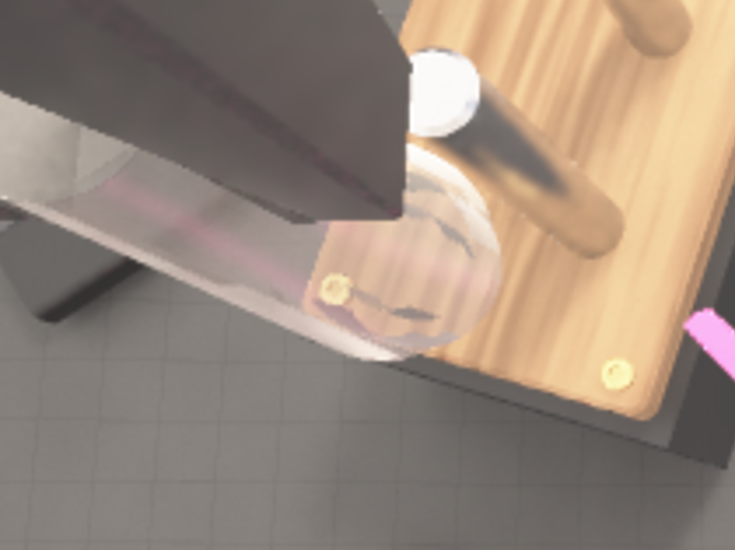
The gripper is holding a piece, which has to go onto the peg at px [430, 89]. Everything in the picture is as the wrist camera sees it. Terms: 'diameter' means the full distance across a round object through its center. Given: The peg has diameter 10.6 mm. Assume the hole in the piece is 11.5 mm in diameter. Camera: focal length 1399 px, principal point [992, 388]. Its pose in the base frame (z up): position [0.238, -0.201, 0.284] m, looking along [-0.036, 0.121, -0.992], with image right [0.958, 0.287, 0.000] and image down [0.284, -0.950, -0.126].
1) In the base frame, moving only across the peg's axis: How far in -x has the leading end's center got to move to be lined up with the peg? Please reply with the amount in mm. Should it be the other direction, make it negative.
6
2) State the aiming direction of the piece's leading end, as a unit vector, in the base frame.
[-0.05, 0.03, -1.00]
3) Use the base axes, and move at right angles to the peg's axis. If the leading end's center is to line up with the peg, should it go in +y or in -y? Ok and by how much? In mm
+y, 20 mm
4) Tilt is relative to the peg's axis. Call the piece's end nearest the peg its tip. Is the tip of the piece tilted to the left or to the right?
The tip is tilted to the left.
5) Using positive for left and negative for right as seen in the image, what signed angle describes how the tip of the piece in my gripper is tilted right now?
2°
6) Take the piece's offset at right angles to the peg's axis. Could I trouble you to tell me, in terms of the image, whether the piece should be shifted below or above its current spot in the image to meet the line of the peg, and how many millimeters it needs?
Above, 21 mm
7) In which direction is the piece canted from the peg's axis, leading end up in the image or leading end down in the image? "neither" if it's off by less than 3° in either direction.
neither
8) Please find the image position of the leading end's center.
[422, 269]
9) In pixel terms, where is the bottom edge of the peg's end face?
[428, 126]
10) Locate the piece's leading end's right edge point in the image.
[503, 270]
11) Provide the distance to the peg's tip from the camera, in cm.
17.4 cm
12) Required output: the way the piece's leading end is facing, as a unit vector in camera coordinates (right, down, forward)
[-0.04, 0.09, 1.00]
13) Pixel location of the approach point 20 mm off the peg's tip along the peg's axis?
[349, 20]
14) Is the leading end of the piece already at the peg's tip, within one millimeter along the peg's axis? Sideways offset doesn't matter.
yes
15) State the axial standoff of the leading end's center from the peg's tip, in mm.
1 mm
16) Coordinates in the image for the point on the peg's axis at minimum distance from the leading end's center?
[428, 87]
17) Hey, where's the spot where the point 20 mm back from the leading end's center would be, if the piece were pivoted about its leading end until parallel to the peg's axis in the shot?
[339, 226]
